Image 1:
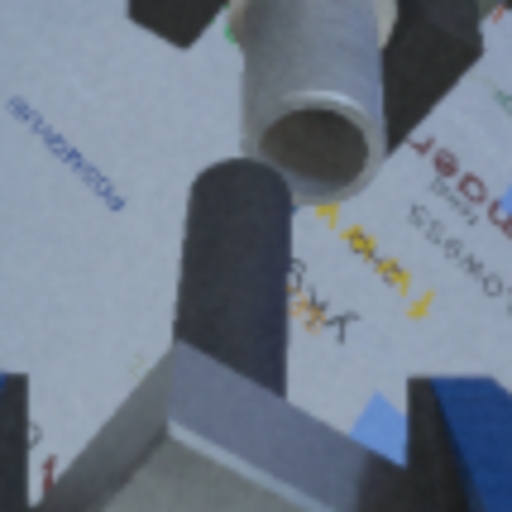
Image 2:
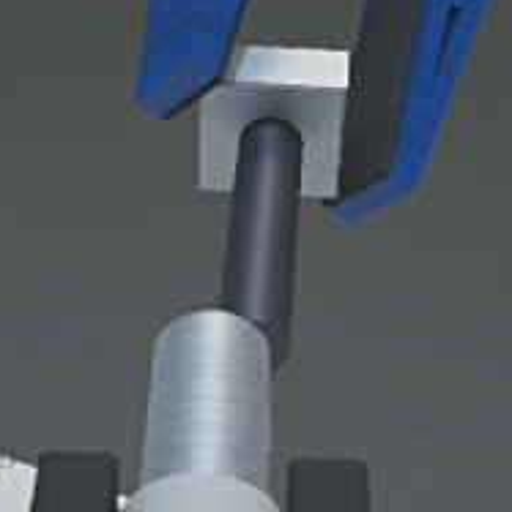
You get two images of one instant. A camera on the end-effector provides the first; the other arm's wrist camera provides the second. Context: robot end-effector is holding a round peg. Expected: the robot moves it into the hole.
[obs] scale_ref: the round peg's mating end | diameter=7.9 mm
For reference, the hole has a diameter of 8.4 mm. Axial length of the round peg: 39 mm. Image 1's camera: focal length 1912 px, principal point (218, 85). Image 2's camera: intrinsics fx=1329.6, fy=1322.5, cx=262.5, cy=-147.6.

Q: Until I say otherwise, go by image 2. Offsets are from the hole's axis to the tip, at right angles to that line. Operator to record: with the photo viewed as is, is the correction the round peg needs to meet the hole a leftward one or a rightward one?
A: Leftward

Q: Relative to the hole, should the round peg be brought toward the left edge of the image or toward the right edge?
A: It should be brought toward the left edge.

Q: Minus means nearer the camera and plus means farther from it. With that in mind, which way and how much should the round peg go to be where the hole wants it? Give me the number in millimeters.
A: -4.1 mm

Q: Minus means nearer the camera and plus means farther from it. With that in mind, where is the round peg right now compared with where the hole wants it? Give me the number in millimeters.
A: +4.1 mm

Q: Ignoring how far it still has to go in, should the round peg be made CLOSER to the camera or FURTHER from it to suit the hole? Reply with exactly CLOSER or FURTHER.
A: CLOSER

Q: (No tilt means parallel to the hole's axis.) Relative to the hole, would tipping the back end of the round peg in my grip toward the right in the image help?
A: No

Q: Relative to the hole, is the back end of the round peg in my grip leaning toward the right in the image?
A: Yes

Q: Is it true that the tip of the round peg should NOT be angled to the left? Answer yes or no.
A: yes

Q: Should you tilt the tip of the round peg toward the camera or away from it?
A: toward

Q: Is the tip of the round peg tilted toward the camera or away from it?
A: away
